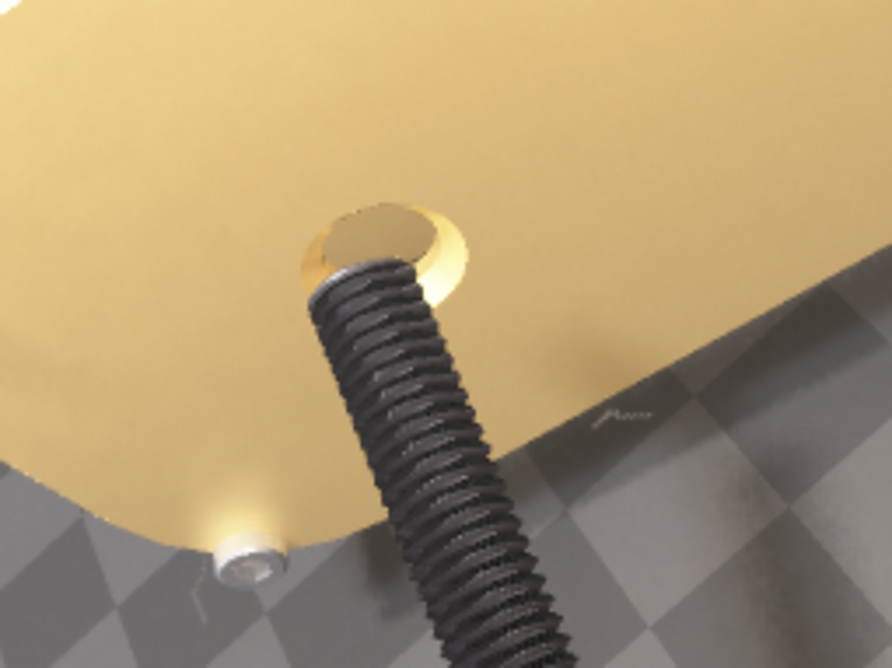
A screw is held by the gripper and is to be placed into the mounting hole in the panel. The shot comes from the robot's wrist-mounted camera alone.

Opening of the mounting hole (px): (384, 266)
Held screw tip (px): (360, 286)
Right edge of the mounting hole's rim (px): (444, 254)
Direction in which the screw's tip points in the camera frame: [-0.37, -0.86, 0.35]
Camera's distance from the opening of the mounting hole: 11.9 cm
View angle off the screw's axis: 65 degrees
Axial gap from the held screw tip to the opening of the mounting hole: 9.3 mm
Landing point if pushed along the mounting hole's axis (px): (342, 192)
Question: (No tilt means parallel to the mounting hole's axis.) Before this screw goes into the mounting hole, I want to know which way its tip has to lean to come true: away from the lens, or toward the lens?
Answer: Away from the lens
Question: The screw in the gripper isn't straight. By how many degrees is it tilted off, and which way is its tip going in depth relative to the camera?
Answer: 18°, tip toward the camera
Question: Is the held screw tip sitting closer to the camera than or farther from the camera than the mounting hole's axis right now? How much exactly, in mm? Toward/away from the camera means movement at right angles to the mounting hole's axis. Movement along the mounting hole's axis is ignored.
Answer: 8.1 mm closer
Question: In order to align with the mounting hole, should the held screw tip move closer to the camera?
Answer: No
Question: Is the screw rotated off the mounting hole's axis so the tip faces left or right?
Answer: Left
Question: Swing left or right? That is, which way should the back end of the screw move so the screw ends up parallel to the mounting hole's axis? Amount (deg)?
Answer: 10 degrees left
